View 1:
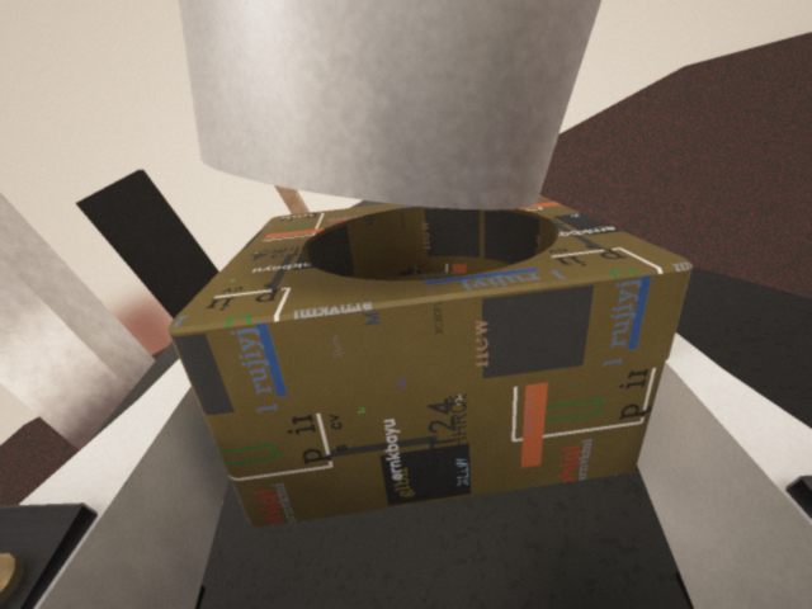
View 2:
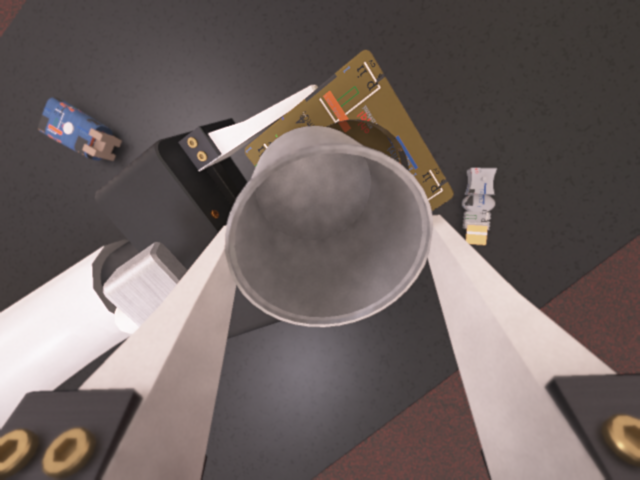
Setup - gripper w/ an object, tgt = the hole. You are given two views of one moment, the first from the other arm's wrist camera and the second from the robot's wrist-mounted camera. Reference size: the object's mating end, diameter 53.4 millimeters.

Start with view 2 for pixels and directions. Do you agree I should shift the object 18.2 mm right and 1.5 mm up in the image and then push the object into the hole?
Not yet. Swing the object's back end 8° left and 10° up in the image, pivoting on its leading end. Then make that move, and slide it straight in.

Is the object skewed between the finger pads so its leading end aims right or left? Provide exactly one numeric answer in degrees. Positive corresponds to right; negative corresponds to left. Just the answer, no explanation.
-7
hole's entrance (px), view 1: (426,232)
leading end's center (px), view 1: (377,174)
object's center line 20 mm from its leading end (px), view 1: (390,34)
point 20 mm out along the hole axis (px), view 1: (419,135)
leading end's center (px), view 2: (314,189)
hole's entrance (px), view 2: (352,180)
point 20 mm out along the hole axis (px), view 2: (355,187)
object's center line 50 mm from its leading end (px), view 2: (330,246)
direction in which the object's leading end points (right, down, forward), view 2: [-0.12, -0.50, 0.86]
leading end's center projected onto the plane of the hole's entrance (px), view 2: (315,183)
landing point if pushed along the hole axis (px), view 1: (387,259)

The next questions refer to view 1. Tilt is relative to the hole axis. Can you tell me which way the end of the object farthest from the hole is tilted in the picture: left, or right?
Right

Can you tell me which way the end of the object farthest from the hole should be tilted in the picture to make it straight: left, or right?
Left
